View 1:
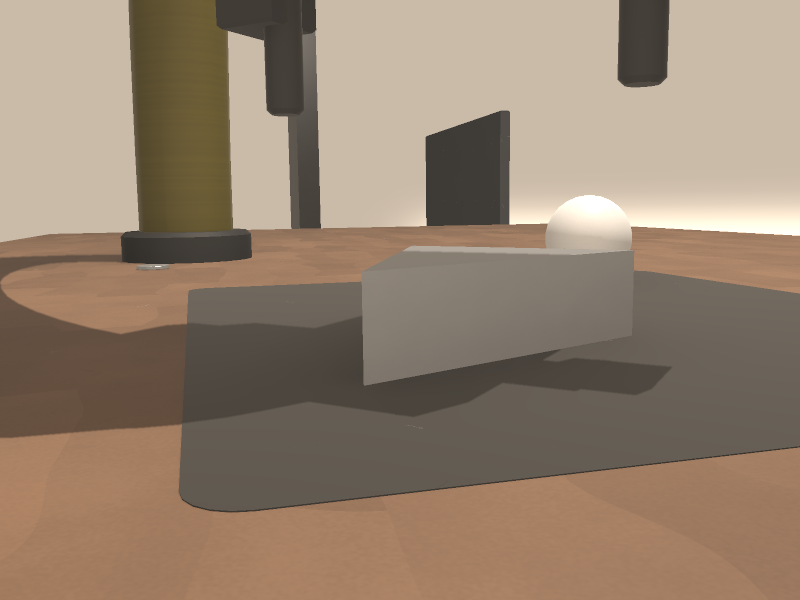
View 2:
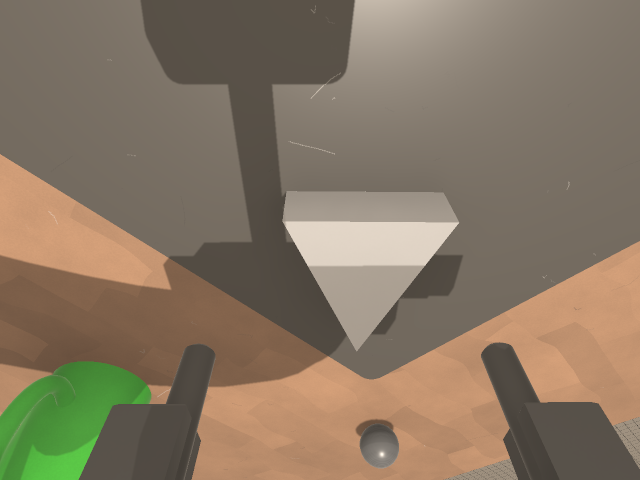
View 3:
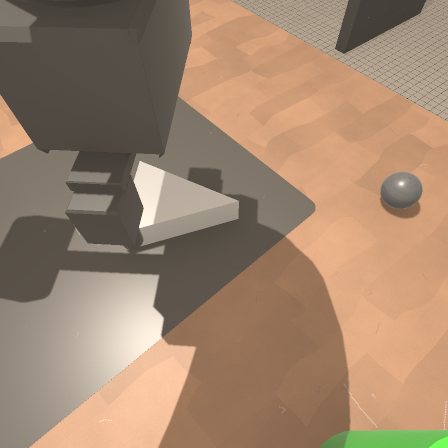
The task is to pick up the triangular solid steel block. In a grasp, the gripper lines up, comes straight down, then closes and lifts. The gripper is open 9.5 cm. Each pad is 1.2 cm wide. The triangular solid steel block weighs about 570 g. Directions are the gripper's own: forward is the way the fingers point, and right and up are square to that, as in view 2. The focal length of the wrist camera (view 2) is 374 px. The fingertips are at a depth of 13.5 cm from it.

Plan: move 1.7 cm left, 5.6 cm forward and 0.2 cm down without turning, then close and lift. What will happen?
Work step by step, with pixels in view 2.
Open fingertips: [207, 255] and [404, 255]
Their height above the table: 0.9 cm
Way in: a finger hits the triangular solid steel block at [413, 275].
Answer: A finger hits the triangular solid steel block on the way in.

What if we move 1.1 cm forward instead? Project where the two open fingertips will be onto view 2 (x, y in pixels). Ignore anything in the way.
[222, 327] and [470, 326]

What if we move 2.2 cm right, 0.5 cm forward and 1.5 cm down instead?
[282, 363] and [523, 362]

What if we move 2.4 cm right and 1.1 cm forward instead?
[284, 326] and [531, 325]

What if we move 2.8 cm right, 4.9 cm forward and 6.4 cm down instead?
[303, 348] and [470, 347]

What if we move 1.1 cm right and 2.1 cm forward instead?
[255, 307] and [489, 306]

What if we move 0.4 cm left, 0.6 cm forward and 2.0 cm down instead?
[219, 370] and [453, 369]

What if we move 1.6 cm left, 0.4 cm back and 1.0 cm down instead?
[175, 376] and [432, 375]
